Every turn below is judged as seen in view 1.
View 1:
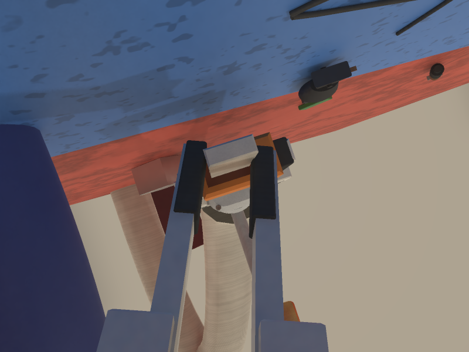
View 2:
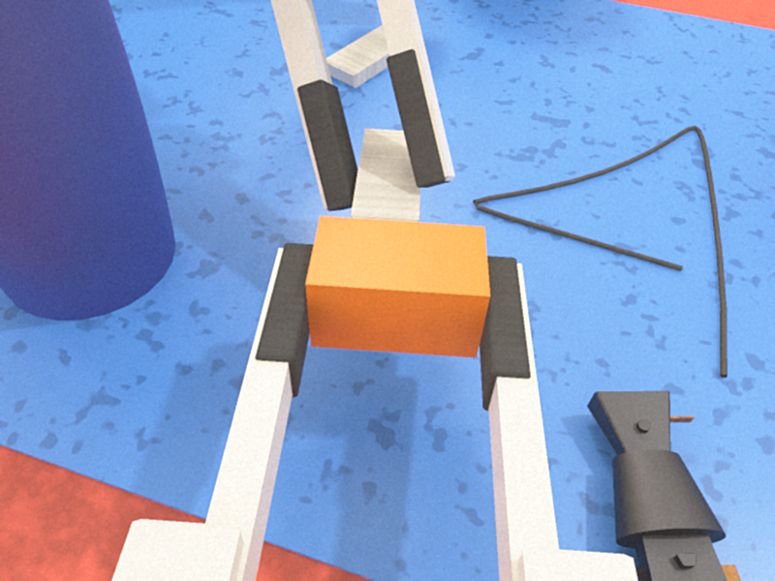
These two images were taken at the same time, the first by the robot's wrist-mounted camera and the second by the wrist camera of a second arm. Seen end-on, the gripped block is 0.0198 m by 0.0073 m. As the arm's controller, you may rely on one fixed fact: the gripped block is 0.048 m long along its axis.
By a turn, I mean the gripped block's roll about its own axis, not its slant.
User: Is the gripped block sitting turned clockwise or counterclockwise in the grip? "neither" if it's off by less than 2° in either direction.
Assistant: counterclockwise

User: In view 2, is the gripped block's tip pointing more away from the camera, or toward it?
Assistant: toward

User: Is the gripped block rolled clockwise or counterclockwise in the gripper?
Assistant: counterclockwise
